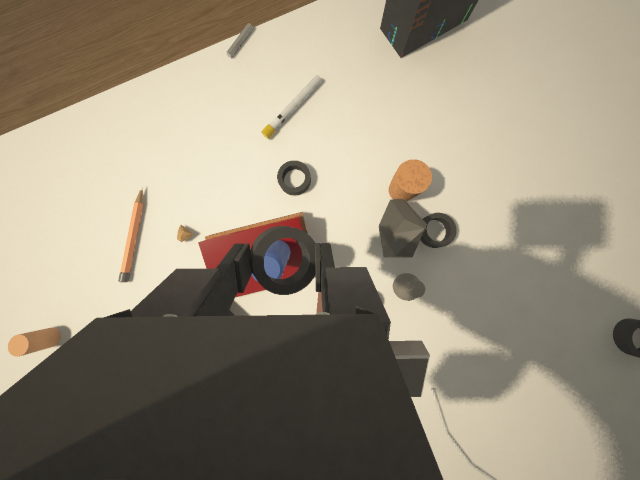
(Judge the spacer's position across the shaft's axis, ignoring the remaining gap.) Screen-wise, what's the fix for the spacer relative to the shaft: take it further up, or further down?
Take it further down on the screen.
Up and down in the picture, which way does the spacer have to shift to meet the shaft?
Down
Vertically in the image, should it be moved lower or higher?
Lower
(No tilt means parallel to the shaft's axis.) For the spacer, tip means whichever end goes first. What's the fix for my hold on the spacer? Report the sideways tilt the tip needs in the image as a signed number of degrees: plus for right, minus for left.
21°
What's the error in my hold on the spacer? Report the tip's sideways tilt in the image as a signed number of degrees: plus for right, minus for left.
-21°
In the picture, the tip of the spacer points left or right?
left
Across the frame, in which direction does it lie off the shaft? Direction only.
right
